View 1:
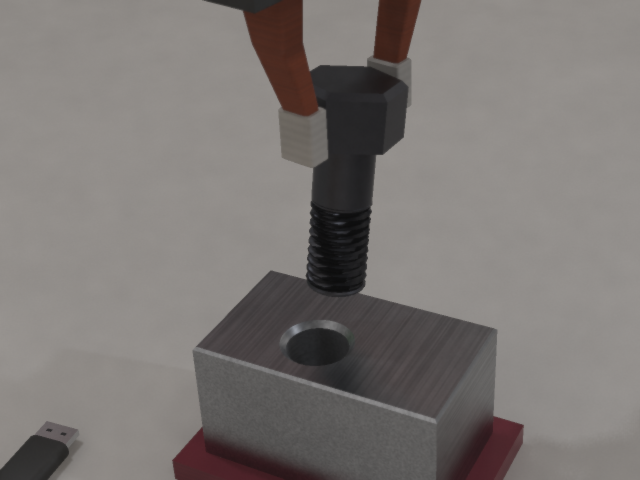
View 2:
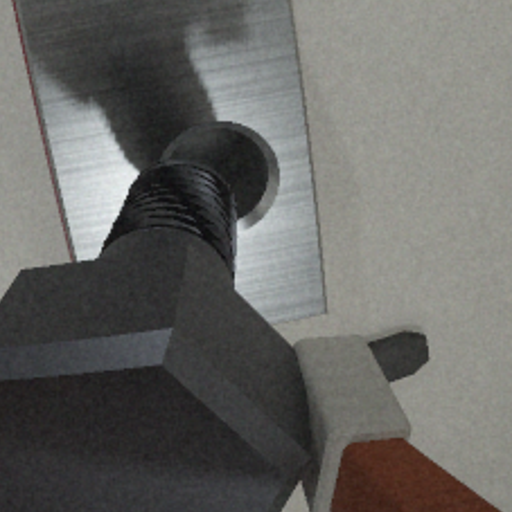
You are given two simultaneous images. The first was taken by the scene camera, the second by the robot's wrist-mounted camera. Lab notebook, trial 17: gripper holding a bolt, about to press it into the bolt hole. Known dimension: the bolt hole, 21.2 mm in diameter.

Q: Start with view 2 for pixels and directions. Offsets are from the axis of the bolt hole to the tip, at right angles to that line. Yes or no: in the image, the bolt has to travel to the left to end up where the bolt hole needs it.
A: No
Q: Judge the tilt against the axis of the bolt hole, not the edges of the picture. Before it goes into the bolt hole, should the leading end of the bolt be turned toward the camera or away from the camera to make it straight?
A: toward
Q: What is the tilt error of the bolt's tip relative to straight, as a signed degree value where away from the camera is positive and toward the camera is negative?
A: +3°
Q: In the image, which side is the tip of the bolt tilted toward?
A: Right
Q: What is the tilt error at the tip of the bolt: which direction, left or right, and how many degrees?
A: Right, 9°
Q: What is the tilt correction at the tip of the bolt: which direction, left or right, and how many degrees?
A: Left, 9°
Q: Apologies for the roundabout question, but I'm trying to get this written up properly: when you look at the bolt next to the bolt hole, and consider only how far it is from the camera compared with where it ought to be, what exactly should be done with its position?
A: Move it farther from the camera
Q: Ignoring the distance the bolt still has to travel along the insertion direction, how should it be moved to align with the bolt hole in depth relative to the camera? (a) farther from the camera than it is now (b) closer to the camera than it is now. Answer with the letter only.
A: a
